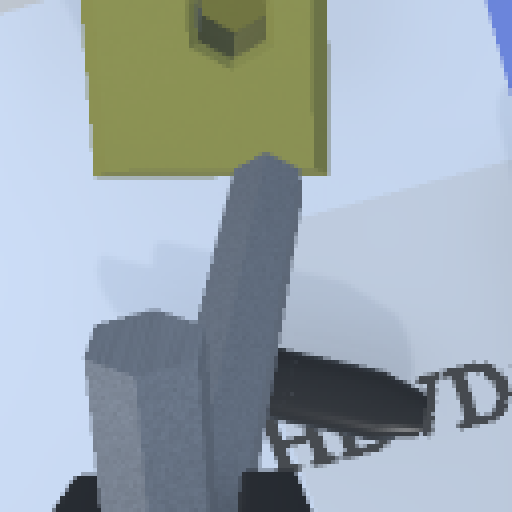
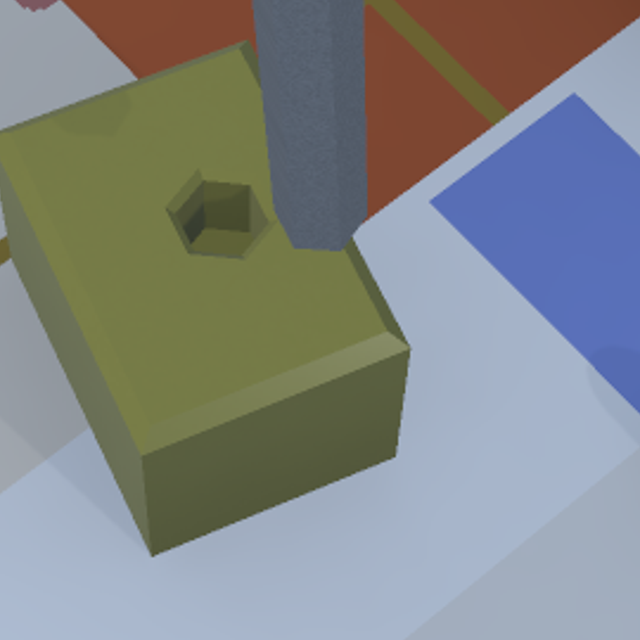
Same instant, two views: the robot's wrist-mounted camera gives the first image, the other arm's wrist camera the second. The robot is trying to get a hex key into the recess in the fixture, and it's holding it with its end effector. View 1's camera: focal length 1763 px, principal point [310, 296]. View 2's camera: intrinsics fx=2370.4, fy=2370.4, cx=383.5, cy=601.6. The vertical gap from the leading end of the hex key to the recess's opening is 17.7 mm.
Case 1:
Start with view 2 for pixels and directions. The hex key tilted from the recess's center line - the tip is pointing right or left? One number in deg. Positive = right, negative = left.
3

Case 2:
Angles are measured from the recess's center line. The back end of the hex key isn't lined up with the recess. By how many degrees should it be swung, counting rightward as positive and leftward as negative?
+3°

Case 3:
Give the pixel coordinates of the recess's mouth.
[222, 213]

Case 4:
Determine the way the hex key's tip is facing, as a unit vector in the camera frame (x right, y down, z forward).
[0.00, 0.30, 0.95]

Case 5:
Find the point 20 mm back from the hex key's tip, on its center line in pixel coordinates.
[314, 111]

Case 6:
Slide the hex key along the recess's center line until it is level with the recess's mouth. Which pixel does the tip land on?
[315, 304]

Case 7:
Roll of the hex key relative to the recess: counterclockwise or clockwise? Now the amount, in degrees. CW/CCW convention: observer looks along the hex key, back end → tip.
1° counterclockwise

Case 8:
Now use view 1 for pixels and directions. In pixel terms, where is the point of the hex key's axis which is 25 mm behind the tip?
[246, 291]

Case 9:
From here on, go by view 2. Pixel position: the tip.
[320, 215]

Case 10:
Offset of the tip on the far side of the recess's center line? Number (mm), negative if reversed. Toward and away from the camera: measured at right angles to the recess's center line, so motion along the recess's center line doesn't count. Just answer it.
-10.4

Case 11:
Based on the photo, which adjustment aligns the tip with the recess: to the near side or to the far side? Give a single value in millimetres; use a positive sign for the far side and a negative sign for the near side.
10.4

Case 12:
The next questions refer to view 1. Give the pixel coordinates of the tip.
[268, 184]

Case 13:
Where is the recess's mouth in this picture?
[230, 24]

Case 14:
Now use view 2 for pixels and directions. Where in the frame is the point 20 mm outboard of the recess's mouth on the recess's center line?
[220, 106]

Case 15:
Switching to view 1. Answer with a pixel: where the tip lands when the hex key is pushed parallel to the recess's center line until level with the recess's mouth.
[270, 126]

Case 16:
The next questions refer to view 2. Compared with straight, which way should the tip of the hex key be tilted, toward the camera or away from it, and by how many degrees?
Toward the camera, 4°

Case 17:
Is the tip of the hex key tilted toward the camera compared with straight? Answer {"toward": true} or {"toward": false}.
{"toward": false}
